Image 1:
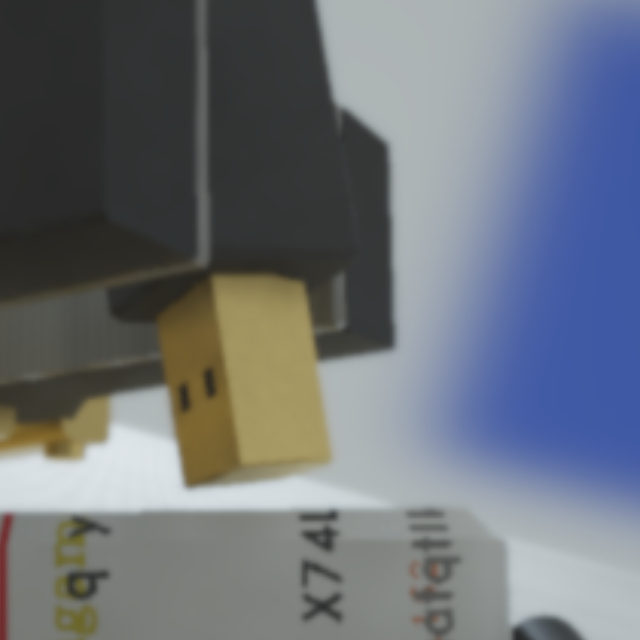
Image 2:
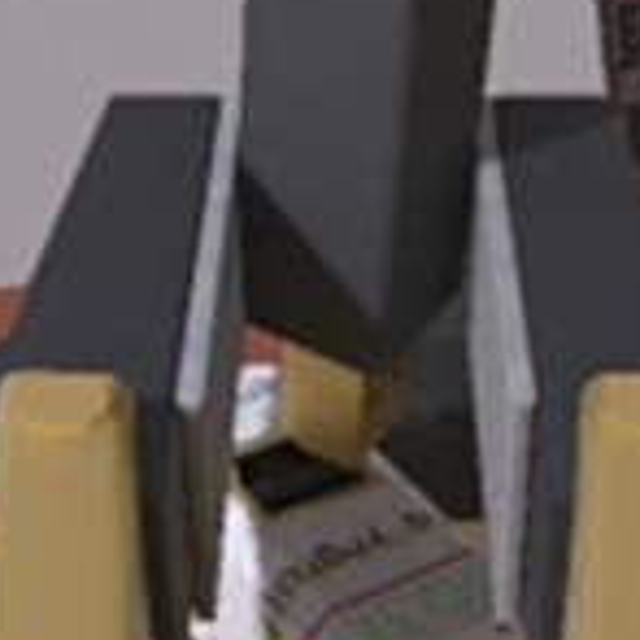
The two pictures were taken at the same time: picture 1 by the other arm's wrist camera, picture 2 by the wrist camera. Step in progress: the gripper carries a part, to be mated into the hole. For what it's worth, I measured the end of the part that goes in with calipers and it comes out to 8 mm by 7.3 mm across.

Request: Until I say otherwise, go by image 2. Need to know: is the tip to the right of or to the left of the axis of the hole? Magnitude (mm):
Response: 4 mm right
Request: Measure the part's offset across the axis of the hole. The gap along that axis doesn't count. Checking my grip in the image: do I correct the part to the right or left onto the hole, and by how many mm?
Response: Left, 4 mm
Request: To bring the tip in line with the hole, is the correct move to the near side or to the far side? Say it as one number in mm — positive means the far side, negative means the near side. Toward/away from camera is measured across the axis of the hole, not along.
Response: -3
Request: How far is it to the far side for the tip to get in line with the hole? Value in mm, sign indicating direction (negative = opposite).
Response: -3
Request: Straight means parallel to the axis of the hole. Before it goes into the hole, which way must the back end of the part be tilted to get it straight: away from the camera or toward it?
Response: The back end must be tilted 7.2° away from the camera.
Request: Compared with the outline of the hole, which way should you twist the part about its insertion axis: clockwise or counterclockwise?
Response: Twist it clockwise.
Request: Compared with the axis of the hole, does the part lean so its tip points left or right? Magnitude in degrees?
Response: 3.7° left
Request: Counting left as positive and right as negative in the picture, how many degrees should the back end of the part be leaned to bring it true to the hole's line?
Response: 3.7°
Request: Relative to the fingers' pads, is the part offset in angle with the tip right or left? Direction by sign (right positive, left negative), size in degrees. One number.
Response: -3.7
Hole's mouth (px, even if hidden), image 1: (246, 517)
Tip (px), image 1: (261, 476)
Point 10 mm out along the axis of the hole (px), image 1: (244, 370)
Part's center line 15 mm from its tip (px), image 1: (225, 248)
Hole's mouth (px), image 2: (293, 471)
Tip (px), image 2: (338, 423)
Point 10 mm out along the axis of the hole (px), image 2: (289, 364)
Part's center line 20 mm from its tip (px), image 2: (355, 216)
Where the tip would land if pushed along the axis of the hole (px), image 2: (338, 446)
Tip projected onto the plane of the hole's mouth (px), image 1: (262, 510)
